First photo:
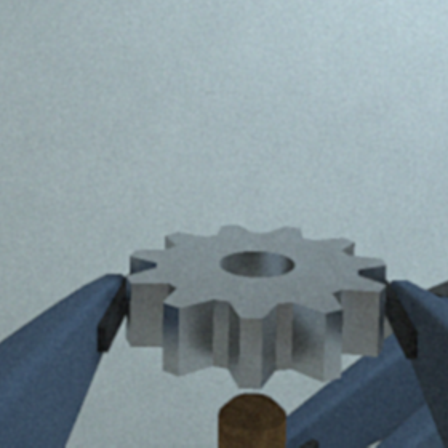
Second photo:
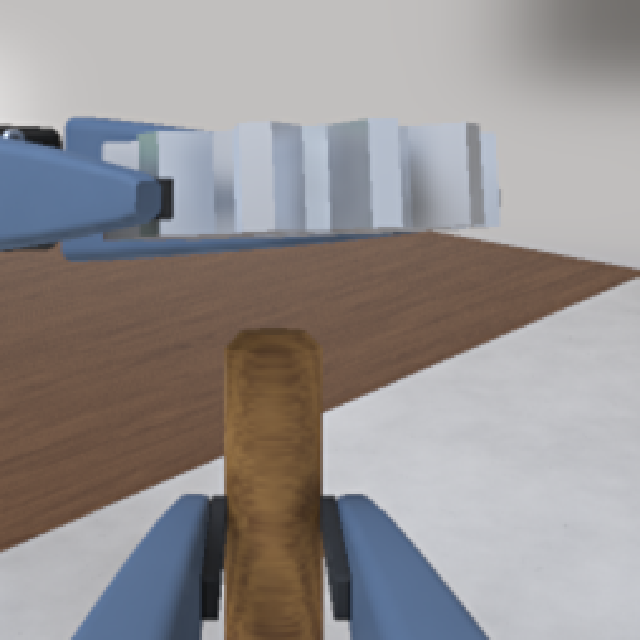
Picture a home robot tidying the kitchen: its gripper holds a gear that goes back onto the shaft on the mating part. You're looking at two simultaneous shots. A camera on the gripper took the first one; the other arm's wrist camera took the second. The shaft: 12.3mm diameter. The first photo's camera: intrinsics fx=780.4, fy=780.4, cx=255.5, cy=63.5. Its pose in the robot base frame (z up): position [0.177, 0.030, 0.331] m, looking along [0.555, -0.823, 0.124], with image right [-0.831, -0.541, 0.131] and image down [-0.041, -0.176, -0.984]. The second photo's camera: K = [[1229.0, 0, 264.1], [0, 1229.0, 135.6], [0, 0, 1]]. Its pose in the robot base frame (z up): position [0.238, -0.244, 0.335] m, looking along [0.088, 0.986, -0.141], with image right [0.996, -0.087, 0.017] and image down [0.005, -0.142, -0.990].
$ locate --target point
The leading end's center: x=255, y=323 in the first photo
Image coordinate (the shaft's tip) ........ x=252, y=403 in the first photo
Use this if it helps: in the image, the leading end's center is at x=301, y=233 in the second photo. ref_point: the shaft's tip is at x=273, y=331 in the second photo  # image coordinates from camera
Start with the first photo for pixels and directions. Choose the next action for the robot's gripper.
Tilt the gear's back end 3.1° away from the camera, pivoting on its leading end. Shift the gear 5.7 mm towards the camera. Then slide it straight on.
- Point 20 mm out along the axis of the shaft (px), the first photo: x=254, y=292
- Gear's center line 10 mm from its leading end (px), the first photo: x=256, y=271
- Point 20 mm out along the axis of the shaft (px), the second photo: x=273, y=172
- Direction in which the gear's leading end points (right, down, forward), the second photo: [0.04, 0.99, -0.10]
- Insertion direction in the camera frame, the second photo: [0.00, 1.00, -0.06]
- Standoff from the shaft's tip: 12.3 mm
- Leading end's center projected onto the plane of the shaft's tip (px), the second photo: x=301, y=335
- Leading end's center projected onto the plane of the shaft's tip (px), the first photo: x=254, y=388
